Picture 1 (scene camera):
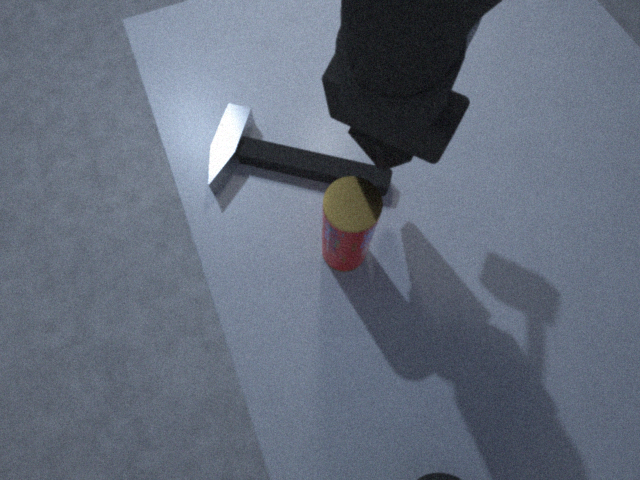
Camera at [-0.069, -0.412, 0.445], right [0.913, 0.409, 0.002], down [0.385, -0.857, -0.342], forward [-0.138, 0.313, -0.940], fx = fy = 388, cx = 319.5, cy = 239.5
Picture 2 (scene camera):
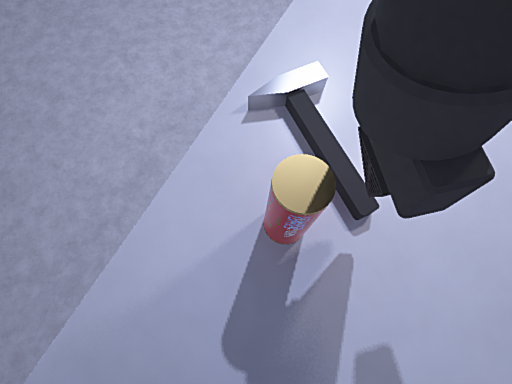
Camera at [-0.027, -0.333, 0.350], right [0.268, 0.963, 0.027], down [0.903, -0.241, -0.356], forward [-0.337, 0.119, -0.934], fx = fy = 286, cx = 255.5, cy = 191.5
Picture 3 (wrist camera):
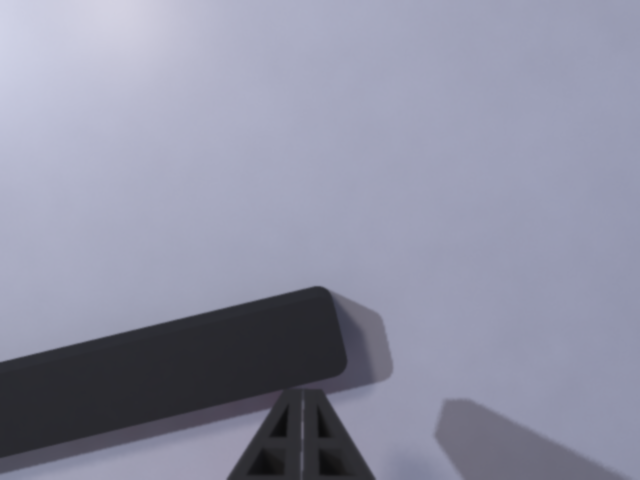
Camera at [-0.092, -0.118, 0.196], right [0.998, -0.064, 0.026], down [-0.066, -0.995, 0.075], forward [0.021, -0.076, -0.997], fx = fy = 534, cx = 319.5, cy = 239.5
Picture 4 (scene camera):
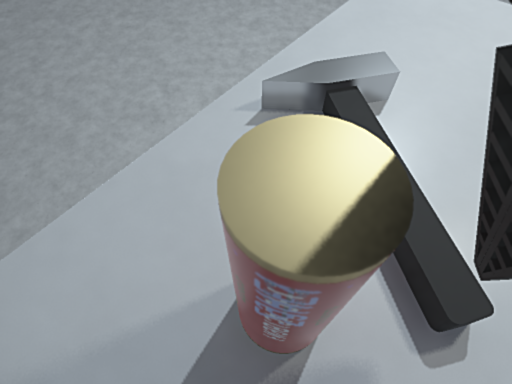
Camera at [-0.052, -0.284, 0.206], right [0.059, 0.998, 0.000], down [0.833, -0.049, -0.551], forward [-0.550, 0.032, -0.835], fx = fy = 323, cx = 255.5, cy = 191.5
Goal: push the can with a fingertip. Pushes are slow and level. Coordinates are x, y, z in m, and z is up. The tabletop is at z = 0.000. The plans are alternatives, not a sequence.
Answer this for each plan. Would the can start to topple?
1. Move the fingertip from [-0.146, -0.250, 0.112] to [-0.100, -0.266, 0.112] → Yes.
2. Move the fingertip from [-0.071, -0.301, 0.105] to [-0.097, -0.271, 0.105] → Yes.
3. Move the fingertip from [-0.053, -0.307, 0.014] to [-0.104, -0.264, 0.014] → No.
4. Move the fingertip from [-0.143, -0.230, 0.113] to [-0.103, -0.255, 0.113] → Yes.
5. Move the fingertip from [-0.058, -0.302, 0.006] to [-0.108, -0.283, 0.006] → No.
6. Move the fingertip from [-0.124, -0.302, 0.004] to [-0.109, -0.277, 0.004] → No.
